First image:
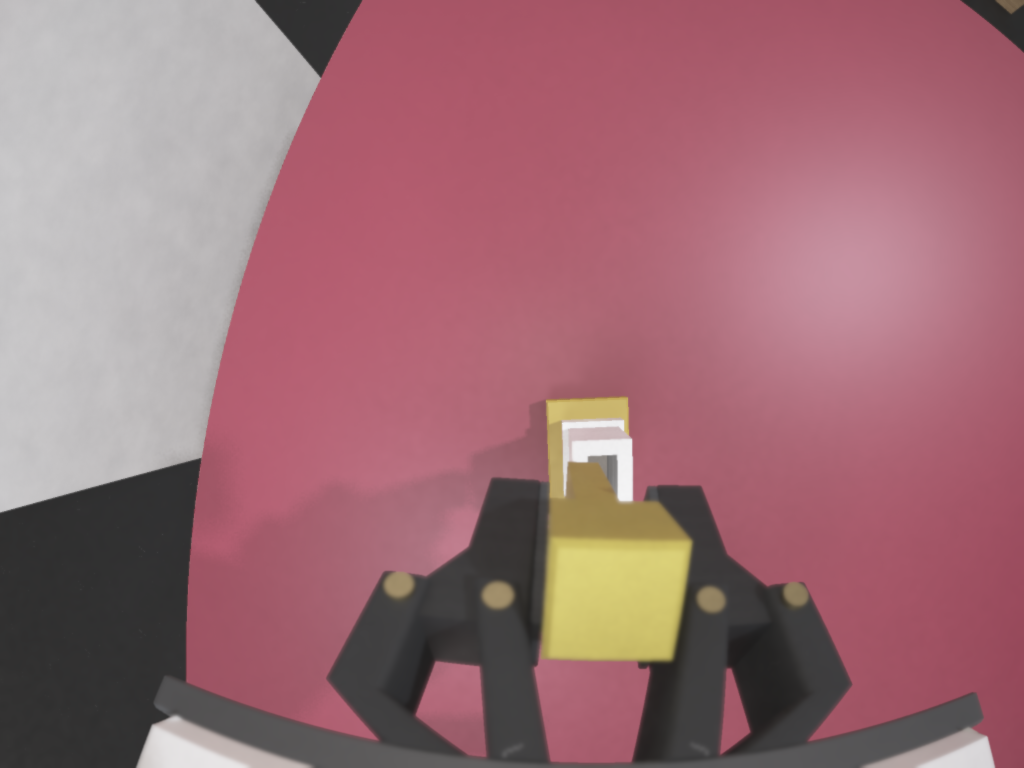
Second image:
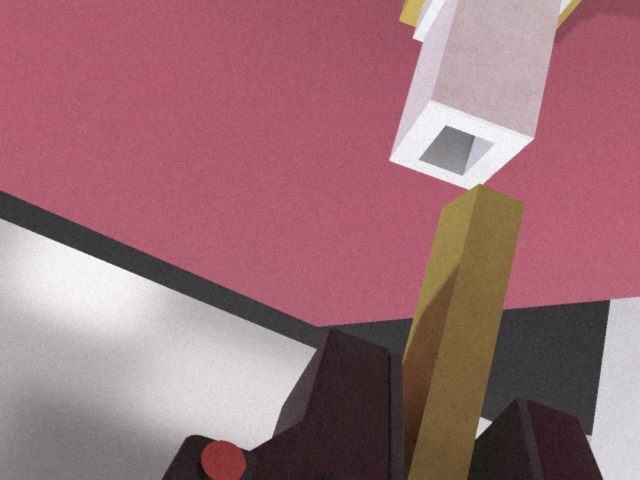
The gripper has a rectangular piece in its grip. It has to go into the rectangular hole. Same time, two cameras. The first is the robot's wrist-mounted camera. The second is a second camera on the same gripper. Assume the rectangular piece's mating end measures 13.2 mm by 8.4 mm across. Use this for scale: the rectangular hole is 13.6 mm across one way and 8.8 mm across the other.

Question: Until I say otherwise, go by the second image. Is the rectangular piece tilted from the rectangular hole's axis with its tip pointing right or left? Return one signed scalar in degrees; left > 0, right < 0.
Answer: -1

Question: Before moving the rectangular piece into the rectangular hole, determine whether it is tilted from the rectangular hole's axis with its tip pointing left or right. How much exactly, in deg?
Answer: Right, 1°

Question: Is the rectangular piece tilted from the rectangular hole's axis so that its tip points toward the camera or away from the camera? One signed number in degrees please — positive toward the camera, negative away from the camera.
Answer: 1

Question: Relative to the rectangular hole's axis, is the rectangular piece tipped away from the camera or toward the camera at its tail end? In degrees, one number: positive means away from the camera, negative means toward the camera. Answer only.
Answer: 1

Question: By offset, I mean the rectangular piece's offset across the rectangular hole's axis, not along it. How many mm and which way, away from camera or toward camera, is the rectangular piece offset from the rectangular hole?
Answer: 2.0 mm away from the camera.

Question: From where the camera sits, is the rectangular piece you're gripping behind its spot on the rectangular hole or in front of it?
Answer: Behind

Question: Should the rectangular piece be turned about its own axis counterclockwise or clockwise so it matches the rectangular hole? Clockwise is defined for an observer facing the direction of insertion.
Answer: Counterclockwise
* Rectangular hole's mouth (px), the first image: x=602, y=478
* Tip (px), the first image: x=581, y=485
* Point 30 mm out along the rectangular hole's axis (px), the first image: x=616, y=507
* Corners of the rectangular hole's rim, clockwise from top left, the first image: x=587, y=455, x=617, y=454, x=618, y=500, x=588, y=501
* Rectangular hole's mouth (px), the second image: x=454, y=152
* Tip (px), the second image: x=481, y=205
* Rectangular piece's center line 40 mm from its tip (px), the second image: x=424, y=444
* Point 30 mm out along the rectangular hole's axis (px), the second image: x=414, y=316
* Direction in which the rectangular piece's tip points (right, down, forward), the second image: [0.29, -0.90, 0.32]
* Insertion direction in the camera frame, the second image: [0.28, -0.90, 0.34]
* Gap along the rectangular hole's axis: 7.9 mm
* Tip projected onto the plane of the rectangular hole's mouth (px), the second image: x=490, y=165
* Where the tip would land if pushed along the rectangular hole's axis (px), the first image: x=579, y=479

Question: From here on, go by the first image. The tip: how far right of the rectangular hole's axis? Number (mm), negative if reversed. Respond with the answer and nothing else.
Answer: -6.7

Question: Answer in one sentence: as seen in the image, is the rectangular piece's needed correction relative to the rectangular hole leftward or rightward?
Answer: Its needed correction is rightward.

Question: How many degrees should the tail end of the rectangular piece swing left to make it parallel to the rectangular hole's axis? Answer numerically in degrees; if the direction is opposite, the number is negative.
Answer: 0

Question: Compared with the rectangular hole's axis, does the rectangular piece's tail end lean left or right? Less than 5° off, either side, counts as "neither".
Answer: neither
